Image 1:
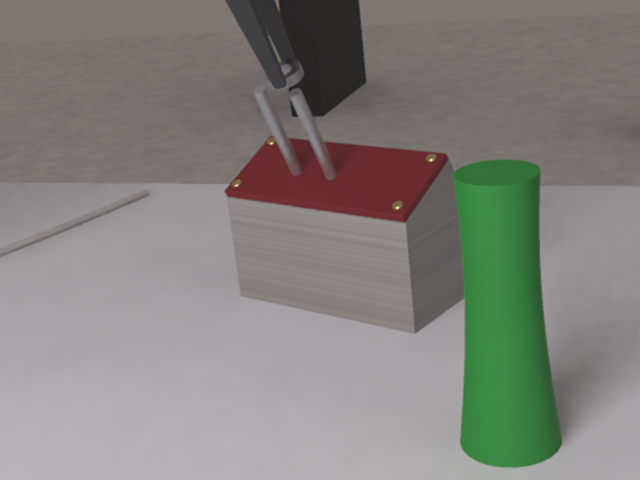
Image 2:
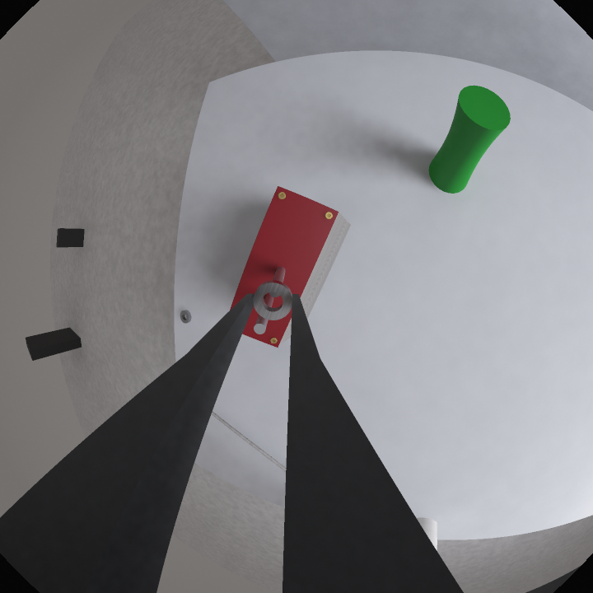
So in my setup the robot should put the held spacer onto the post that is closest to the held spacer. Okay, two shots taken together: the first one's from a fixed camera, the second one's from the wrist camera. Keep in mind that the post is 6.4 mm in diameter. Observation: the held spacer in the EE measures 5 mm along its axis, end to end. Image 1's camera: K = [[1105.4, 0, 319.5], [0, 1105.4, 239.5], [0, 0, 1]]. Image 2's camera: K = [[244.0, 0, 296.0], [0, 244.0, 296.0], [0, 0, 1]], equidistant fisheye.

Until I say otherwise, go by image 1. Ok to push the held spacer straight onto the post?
Yes. It's lined up and straight, so slide it straight on.
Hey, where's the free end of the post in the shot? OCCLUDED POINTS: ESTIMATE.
(294, 92)
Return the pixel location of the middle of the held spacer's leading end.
(286, 78)
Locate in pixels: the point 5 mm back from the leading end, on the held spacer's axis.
(282, 70)
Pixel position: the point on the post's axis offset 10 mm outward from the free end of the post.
(287, 75)
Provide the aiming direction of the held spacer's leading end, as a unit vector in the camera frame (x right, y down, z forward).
[0.34, 0.72, 0.61]
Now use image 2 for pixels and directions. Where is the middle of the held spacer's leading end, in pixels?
(273, 298)
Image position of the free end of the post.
(274, 291)
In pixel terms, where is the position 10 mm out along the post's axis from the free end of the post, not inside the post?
(273, 297)
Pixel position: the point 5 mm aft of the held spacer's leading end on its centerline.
(272, 301)
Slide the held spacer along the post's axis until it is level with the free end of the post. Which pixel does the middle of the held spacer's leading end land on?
(275, 293)
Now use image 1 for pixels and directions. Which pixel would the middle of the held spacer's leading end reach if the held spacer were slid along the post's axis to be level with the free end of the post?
(292, 92)
